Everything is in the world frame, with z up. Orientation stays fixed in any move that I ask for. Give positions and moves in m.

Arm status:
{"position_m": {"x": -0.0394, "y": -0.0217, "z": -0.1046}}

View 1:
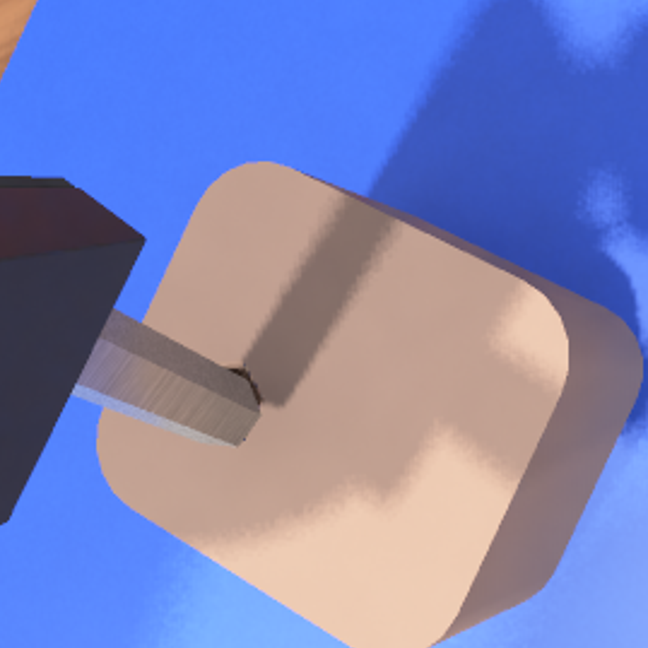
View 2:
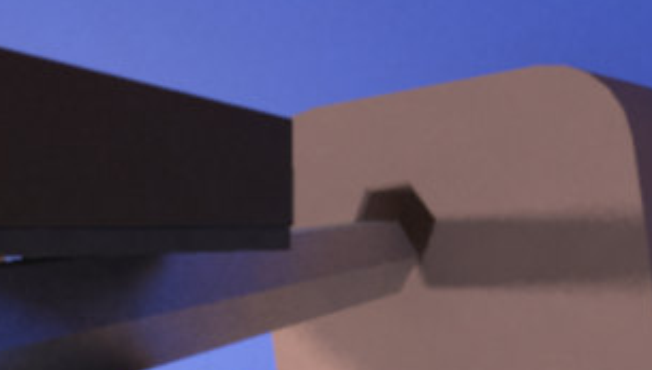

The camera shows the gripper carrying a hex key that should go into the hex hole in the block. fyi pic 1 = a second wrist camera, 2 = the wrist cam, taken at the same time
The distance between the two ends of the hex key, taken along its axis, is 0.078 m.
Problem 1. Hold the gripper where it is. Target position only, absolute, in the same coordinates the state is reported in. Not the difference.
{"x": -0.0394, "y": -0.0217, "z": -0.1046}
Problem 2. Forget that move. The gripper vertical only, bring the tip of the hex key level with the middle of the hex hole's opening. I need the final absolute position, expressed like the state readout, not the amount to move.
{"x": -0.0394, "y": -0.0217, "z": -0.1085}
